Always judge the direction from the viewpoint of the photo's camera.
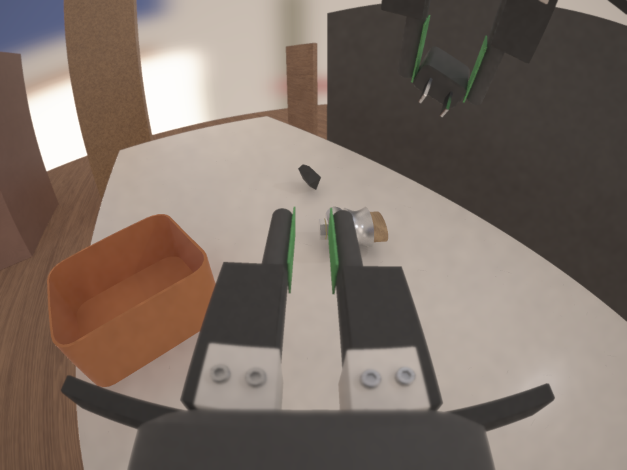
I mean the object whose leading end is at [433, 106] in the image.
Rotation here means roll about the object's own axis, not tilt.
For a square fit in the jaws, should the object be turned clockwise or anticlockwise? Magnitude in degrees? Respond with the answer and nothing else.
Anticlockwise, 15.4°
